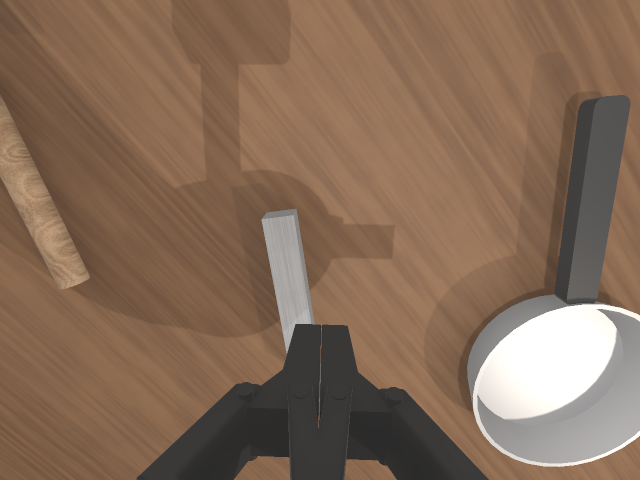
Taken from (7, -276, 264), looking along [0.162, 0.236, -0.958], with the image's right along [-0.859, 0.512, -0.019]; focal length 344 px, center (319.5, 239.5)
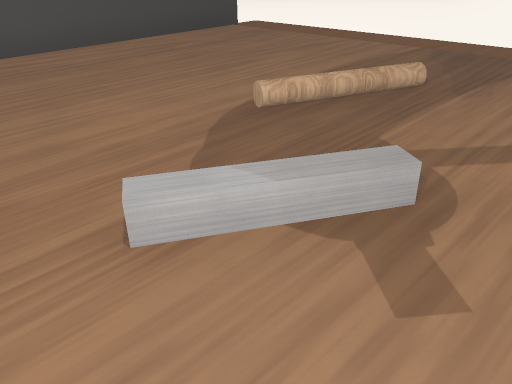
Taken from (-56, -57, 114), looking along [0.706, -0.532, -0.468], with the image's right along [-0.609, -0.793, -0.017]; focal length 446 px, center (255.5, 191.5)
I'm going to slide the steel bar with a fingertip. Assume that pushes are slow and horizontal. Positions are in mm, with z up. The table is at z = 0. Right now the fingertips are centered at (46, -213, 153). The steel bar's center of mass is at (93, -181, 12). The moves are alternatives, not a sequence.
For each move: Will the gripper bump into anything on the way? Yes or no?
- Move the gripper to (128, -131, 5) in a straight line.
Yes
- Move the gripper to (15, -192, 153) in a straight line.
No
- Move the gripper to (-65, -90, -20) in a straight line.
Yes
